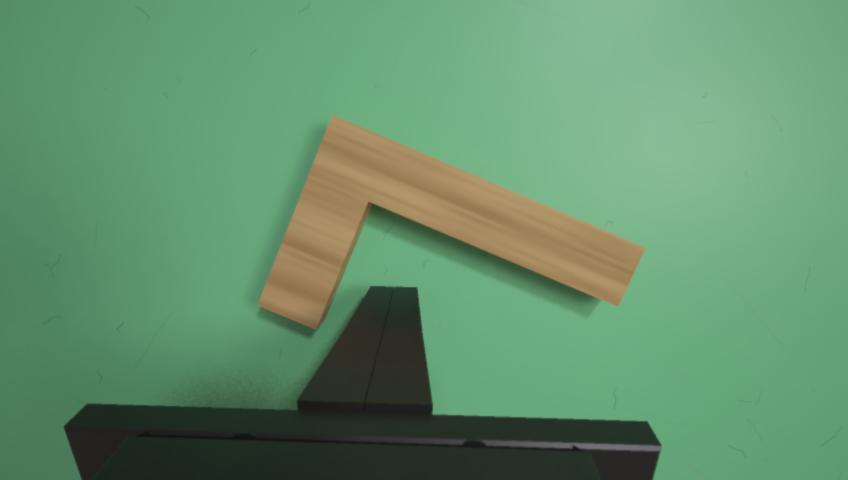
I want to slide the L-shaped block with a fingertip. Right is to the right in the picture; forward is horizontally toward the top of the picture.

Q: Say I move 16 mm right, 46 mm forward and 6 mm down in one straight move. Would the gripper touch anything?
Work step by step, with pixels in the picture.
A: Path of the gripper's tip: (394, 305) to (451, 140)
Height above the table: 7 mm to 1 mm
After 18 mm, a finger hits the L-shaped block at (437, 227).
Answer: Yes
